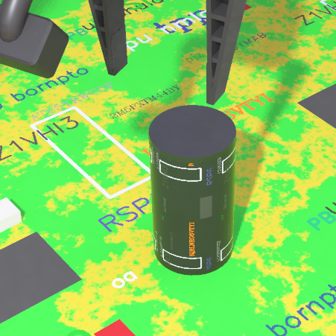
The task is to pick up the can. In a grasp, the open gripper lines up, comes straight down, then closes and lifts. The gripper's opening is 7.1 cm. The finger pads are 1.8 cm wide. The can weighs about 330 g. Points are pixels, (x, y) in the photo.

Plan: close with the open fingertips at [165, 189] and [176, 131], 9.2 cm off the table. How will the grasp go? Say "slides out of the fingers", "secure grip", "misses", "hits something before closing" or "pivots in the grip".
secure grip
